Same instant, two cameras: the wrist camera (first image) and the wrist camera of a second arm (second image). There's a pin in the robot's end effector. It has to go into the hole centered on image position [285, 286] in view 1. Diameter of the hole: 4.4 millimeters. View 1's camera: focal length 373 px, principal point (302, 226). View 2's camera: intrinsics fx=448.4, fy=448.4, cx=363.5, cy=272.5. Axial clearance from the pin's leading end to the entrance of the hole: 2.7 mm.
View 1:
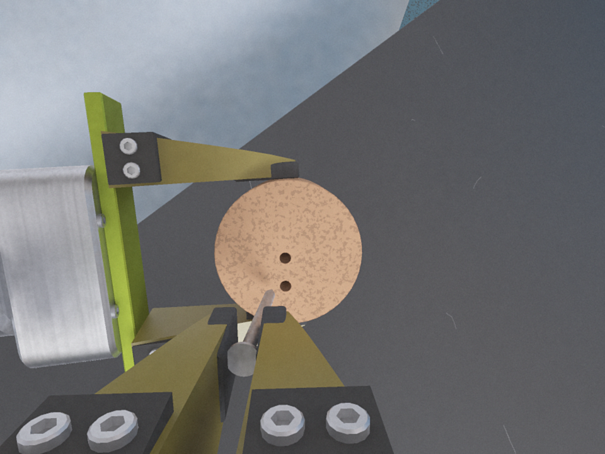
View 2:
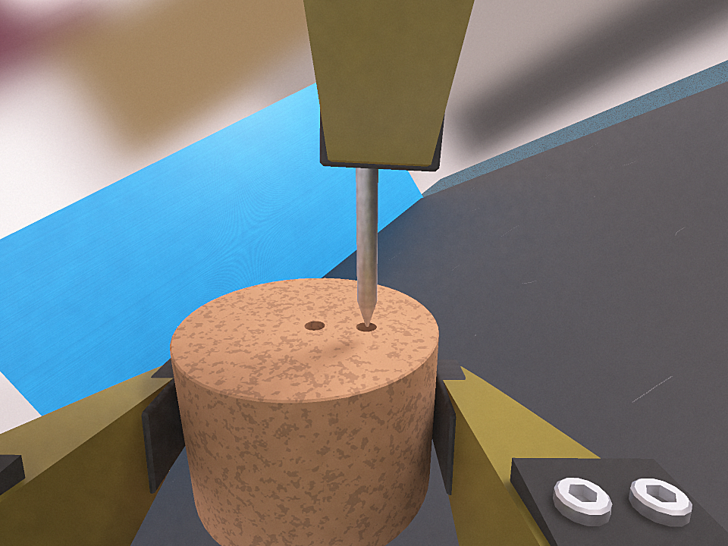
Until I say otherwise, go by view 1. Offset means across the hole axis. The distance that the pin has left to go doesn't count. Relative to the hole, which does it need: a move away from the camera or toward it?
toward
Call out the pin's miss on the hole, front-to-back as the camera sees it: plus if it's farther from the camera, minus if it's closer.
+0.8 mm
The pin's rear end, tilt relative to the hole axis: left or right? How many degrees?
Left, 5°
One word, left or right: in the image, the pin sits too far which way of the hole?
left
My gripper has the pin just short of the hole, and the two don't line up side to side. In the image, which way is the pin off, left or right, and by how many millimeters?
Left, 5.0 mm
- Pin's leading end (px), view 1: (271, 289)
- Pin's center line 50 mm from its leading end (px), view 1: (243, 358)
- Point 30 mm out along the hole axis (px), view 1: (284, 318)
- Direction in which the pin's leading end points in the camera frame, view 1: [0.05, -0.16, 0.99]
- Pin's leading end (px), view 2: (367, 326)
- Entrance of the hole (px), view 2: (366, 326)
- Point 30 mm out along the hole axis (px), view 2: (366, 182)
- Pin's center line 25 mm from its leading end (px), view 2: (367, 202)
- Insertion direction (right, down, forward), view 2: [0.00, 0.94, 0.34]
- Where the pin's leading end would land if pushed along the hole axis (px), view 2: (367, 338)
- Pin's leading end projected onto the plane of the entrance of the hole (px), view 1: (272, 287)
